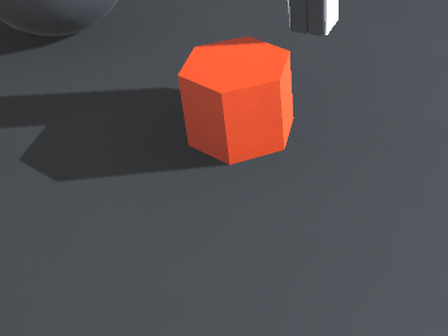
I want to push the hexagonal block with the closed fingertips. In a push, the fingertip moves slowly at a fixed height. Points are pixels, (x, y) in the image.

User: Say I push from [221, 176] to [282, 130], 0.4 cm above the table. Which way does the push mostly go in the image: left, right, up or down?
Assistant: right

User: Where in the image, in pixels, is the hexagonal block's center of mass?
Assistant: [239, 98]

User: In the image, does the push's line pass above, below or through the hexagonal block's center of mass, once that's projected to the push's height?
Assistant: Below it

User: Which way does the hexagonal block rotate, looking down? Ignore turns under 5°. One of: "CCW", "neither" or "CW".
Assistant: CCW
